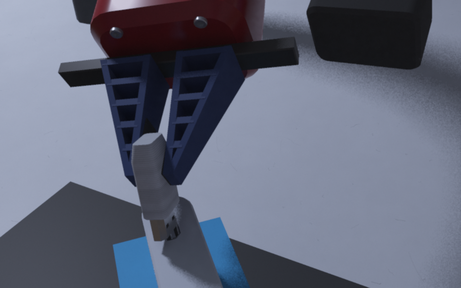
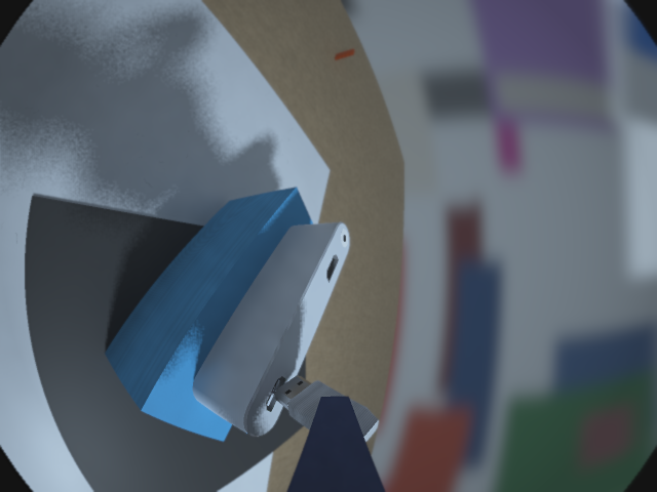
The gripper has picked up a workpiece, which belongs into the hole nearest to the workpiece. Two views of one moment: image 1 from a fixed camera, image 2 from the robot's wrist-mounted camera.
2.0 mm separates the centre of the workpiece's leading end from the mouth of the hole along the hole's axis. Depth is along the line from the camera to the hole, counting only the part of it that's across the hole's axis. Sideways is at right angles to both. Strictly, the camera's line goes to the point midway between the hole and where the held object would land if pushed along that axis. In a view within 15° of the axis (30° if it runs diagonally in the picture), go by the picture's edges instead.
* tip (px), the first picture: [166, 232]
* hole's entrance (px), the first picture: [170, 226]
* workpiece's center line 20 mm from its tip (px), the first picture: [156, 182]
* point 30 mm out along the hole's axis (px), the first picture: [158, 162]
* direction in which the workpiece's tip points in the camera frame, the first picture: [0.15, 0.94, 0.32]
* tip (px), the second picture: [287, 385]
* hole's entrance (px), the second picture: [275, 393]
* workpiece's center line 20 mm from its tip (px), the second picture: [326, 412]
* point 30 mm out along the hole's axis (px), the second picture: [349, 417]
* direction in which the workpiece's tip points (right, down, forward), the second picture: [-0.76, -0.16, 0.63]
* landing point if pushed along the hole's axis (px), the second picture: [283, 384]
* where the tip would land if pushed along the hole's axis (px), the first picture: [167, 236]

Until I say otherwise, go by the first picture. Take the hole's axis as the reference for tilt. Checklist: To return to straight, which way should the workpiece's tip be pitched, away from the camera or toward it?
The tip should be pitched 16° away from the camera.

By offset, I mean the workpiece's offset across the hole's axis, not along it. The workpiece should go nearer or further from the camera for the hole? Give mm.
Further, 5.1 mm.

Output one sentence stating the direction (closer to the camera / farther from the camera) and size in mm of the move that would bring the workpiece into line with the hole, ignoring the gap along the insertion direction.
Move it 5.1 mm farther from the camera.

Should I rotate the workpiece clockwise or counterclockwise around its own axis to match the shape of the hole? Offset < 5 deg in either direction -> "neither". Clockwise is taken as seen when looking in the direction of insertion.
counterclockwise

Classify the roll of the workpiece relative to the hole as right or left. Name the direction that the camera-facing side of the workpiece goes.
left

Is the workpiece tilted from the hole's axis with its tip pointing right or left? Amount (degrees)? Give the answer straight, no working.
0 deg

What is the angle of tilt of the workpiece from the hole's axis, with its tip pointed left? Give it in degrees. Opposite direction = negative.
0
